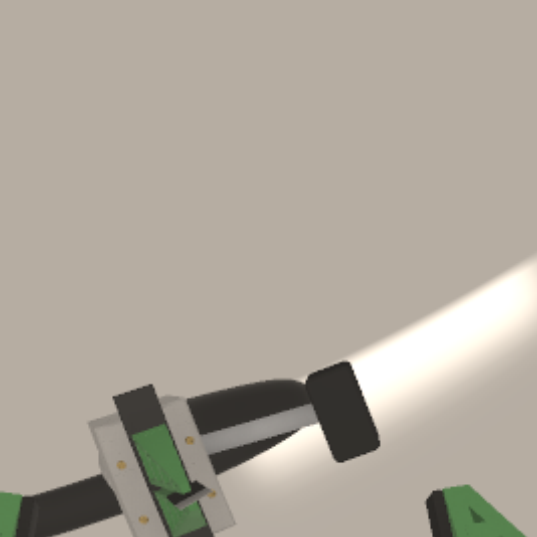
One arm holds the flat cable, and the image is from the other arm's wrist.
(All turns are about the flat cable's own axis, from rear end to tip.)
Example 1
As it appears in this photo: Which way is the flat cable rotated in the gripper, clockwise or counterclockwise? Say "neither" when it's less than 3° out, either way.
Counterclockwise

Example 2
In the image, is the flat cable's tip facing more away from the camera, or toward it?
Toward

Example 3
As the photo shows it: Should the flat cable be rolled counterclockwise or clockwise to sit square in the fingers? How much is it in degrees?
9° clockwise

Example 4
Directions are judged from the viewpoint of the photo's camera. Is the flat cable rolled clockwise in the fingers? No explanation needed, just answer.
No
